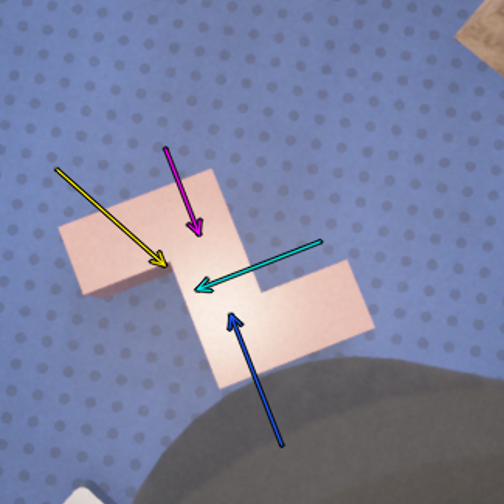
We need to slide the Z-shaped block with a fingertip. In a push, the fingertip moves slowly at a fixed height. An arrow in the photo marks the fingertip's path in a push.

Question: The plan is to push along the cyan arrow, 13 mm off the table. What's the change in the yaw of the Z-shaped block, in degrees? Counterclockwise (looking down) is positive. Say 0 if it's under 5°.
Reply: 0
